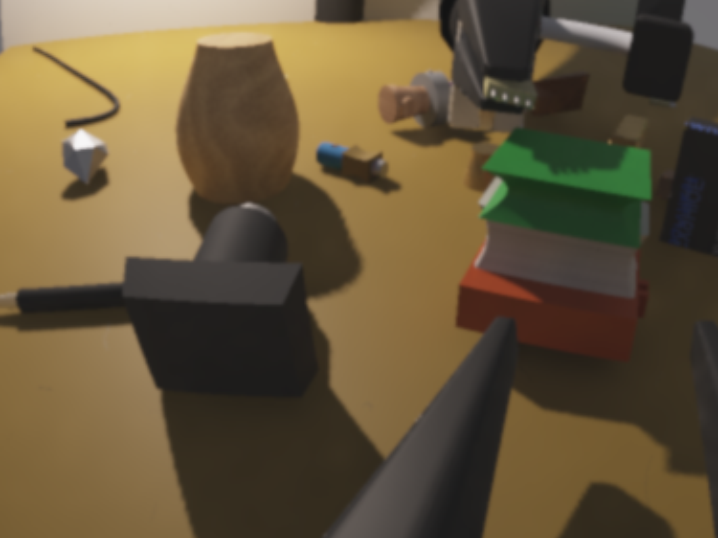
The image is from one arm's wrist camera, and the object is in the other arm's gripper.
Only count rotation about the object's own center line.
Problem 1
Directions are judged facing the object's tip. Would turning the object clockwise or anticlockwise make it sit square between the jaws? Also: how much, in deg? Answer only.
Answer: Anticlockwise, 8 degrees
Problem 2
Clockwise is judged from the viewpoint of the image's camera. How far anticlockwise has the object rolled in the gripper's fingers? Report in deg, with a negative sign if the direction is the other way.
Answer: -8
